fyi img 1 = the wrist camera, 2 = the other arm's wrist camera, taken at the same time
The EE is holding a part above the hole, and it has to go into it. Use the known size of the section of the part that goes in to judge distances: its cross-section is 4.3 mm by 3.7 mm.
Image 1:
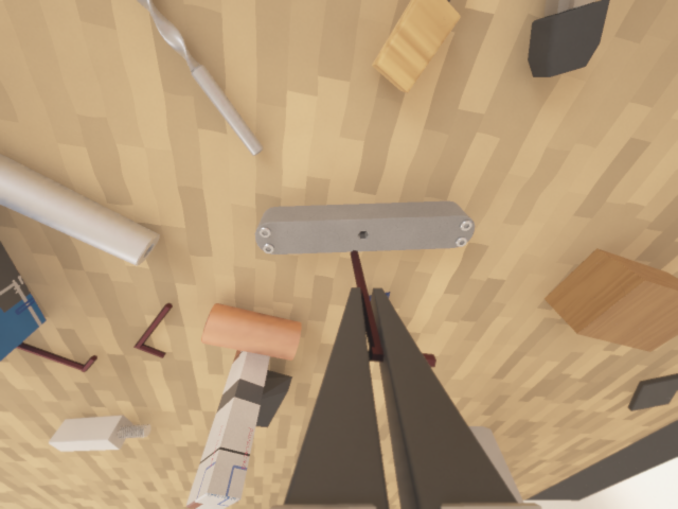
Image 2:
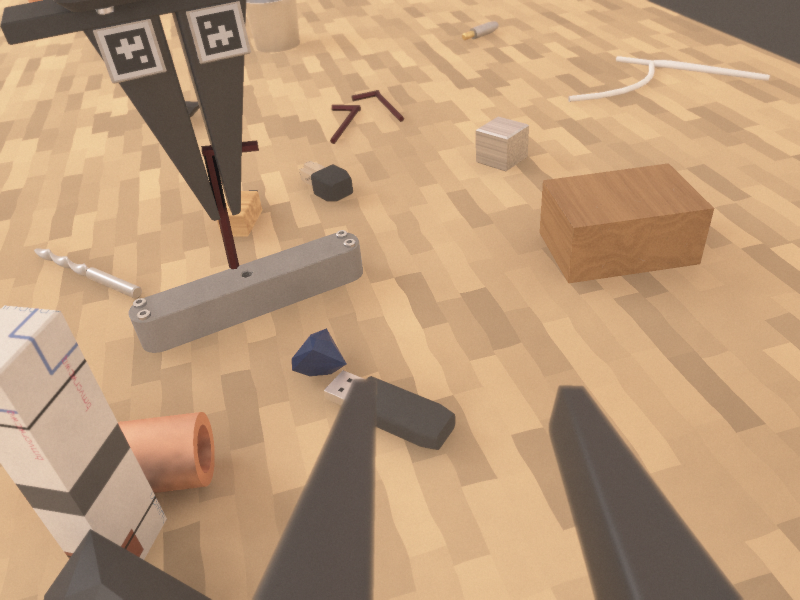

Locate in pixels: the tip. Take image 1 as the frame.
(354, 253)

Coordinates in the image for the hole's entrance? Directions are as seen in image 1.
(363, 235)

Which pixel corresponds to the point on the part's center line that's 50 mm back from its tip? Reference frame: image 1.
(375, 349)

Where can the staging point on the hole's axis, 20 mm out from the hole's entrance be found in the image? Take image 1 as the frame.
(368, 260)

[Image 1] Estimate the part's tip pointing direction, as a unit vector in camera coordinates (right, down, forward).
[-0.08, -0.57, 0.82]

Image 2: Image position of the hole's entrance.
(246, 273)

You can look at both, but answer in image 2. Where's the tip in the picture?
(234, 267)

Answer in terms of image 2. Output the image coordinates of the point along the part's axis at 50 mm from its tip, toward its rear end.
(209, 155)

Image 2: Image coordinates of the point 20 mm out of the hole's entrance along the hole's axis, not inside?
(236, 234)

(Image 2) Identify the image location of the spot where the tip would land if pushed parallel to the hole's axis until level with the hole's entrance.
(238, 282)

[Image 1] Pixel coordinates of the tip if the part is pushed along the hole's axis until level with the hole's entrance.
(352, 243)

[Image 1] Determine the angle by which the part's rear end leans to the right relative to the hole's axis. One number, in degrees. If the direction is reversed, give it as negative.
3

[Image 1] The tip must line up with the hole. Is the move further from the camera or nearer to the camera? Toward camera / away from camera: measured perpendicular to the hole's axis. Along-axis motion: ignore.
Nearer

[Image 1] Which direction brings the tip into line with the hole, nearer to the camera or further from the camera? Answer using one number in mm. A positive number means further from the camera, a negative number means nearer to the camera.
-3.5

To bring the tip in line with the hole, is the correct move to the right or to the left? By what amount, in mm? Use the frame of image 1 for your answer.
Right, 5.5 mm

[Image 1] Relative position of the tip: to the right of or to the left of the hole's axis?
Left

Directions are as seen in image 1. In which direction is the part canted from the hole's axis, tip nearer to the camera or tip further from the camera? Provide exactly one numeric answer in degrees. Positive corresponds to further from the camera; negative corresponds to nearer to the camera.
-1

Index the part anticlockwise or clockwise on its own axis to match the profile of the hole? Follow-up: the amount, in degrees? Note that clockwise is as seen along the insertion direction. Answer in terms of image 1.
Hard to tell from this view: somewhere between 1° anticlockwise and 33° anticlockwise. A closer look or another angle would help.

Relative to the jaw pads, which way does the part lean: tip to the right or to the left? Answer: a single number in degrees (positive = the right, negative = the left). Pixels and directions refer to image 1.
-4
